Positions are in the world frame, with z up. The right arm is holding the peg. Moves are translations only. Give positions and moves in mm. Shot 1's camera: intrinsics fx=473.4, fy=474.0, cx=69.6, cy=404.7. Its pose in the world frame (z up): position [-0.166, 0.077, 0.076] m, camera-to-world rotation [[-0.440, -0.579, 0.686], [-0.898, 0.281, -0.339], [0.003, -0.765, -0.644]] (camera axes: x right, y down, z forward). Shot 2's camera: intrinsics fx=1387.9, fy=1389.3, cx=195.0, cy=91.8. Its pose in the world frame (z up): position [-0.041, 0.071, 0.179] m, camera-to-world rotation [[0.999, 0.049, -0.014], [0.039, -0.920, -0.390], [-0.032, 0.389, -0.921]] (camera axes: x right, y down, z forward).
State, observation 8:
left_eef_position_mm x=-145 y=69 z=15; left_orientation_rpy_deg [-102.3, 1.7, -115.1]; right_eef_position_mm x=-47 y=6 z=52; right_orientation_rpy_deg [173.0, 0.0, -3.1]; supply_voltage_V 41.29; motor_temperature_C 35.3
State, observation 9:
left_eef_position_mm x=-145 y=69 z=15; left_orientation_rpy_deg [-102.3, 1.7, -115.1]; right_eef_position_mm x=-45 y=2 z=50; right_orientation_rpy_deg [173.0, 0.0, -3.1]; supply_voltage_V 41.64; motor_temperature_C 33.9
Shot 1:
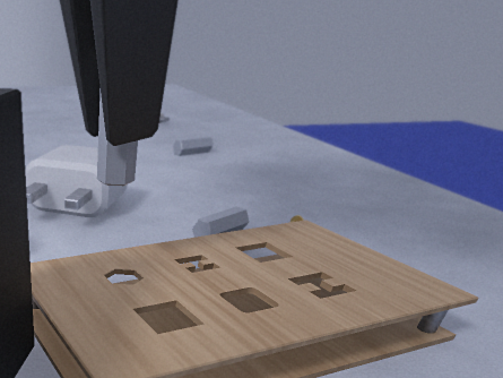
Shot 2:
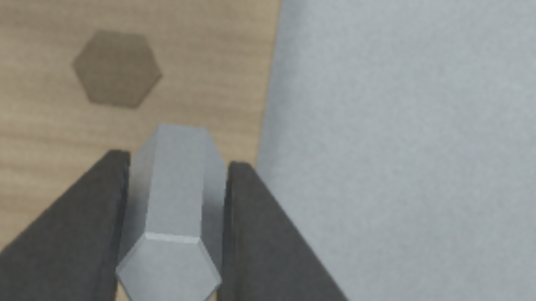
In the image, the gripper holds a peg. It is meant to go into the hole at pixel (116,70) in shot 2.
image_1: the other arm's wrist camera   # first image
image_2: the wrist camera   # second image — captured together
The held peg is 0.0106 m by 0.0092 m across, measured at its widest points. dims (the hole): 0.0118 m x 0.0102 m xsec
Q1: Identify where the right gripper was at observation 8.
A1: x=-47 y=6 z=52
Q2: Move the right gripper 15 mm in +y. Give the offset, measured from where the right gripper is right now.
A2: x=0 y=15 z=0
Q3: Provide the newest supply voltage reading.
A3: 41.64 V
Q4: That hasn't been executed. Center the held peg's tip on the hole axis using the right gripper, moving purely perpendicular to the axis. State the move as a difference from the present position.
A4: x=-9 y=1 z=0
